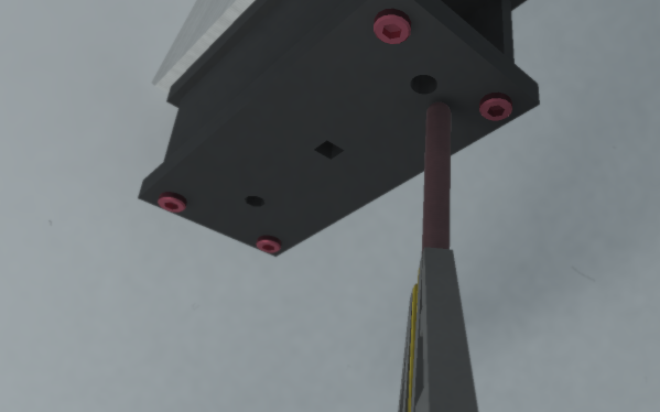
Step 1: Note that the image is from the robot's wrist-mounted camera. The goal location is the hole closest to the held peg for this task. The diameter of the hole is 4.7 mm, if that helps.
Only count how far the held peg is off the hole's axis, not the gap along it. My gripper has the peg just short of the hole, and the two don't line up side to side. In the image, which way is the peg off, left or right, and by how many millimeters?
Right, 2.7 mm
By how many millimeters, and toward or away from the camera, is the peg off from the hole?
4.8 mm away from the camera.
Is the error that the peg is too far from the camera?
Yes
